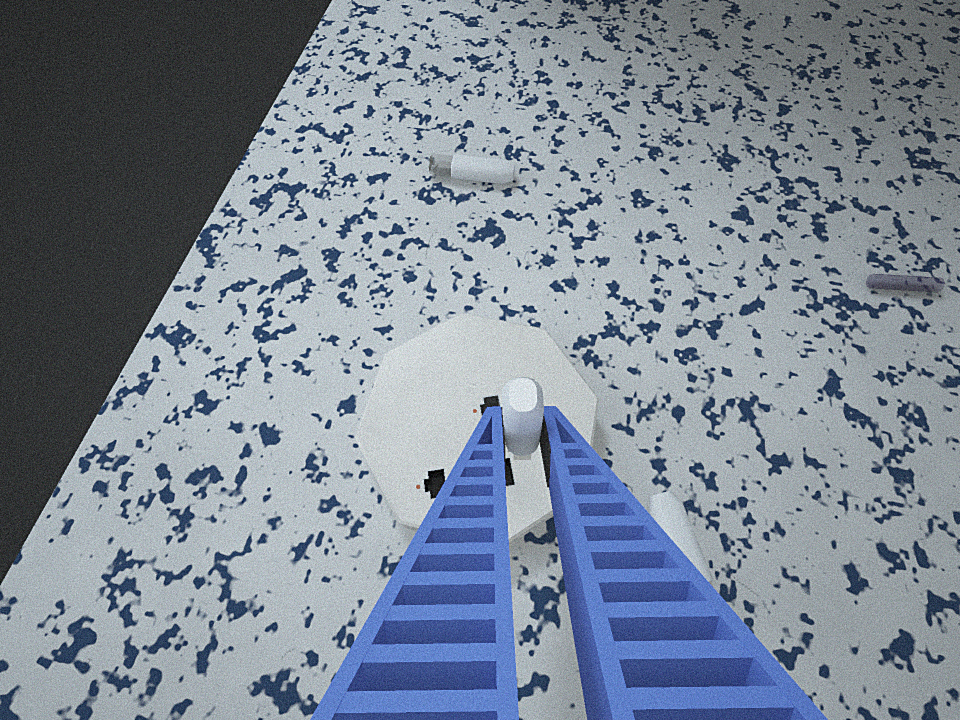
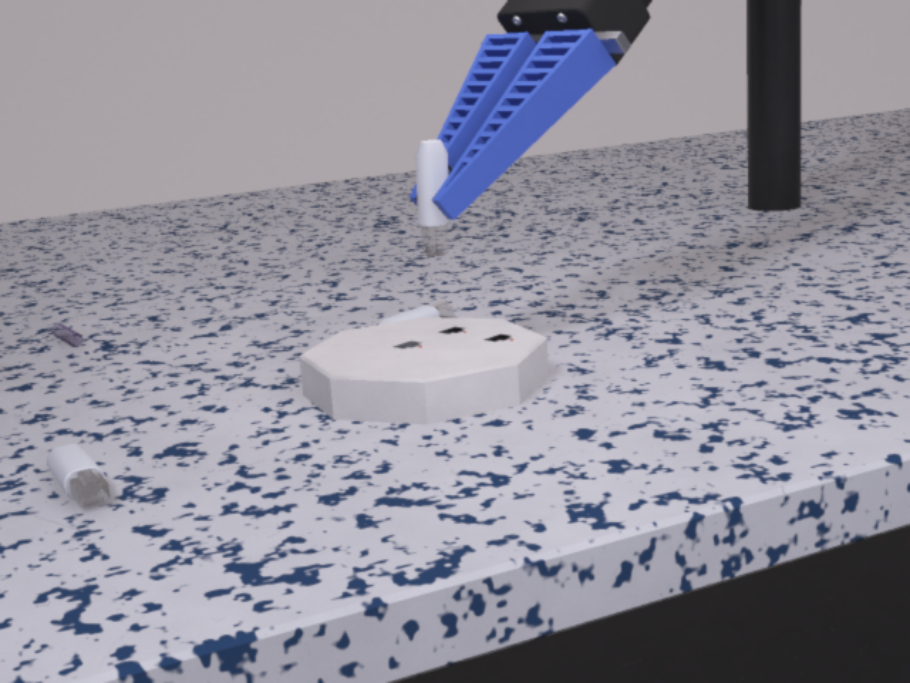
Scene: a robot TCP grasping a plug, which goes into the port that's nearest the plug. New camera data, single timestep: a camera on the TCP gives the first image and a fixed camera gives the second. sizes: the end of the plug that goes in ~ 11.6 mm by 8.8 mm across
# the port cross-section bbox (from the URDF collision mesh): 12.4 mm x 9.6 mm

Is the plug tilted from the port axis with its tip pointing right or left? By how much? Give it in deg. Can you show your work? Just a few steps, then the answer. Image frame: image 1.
Tip at [521, 445]
50 mm back along its center line: [522, 400]
If it were straight, that would be at [530, 399]
The difference has a component of 7.2 px left
At about 3.41 px/mm, that's 7.2 / 3.41 = 2.1 mm
Its top leans asin(2.1 / 50) = 2° that way, so its tip points right
Answer: right, 2°

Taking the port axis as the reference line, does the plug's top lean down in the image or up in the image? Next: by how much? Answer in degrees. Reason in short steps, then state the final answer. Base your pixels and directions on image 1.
Tip at [521, 445]
50 mm back along its center line: [522, 400]
If it were straight, that would be at [530, 399]
The difference has a component of 1.1 px down in the image
At about 3.21 px/mm, that's 1.1 / 3.21 = 0.3 mm
Its top leans asin(0.3 / 50) = 0° that way
Answer: 0°

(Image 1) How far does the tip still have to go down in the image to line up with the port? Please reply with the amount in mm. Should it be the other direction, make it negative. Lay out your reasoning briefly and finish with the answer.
Tip at [521, 445], port at [504, 472]
Gap along the axis ≈ 38.2 mm
Pushed straight in, it lands at [517, 467]
Its miss has a component of 4.7 px up in the image
Scale that way ≈ 2.21 px/mm
Offset = 4.7 / 2.21 = 2.1 mm
Answer: 2.1

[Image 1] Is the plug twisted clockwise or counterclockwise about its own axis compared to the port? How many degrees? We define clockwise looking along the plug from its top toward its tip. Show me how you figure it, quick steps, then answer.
Across its tip, its midline runs from [510, 445] to [533, 444]
Matched to the port, that would run from [510, 447] to [532, 443]
So it's rolled about 9° clockwise
Answer: clockwise, 9°
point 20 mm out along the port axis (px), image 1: [505, 461]
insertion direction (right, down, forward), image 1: [0.01, 0.43, 0.90]
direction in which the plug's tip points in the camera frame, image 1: [0.06, 0.42, 0.91]
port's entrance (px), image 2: [451, 330]
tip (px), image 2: [435, 254]
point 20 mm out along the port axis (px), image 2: [449, 291]
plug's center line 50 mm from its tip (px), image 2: [431, 152]
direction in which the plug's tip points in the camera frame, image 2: [0.04, 0.96, 0.27]
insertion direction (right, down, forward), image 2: [0.07, 0.97, 0.25]
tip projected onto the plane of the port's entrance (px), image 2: [441, 329]

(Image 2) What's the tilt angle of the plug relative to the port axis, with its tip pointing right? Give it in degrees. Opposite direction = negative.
-2

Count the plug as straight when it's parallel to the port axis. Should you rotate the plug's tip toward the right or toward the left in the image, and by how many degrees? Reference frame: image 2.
Toward the right, 2°

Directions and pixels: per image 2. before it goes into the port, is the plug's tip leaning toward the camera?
no

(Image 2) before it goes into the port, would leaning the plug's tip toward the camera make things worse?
no
